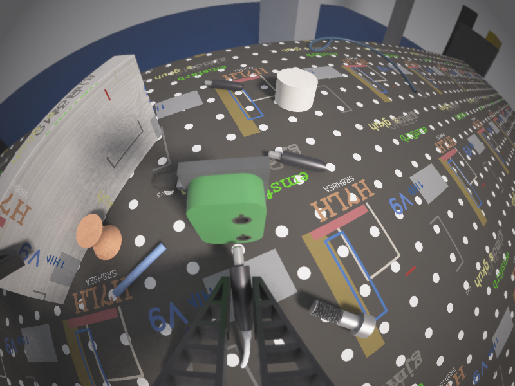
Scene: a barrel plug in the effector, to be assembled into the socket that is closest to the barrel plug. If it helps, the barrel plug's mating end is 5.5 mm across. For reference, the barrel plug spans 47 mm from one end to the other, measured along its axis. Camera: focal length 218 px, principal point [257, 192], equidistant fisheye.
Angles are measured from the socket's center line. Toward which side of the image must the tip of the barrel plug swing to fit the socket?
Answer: Right

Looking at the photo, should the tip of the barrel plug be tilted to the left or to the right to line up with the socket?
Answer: To the right.

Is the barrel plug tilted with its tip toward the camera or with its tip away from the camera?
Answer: It's tilted 13° with its tip toward the camera.

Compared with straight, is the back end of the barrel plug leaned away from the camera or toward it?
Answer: Away from the camera

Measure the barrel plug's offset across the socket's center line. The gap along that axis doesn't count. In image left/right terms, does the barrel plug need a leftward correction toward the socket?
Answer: No
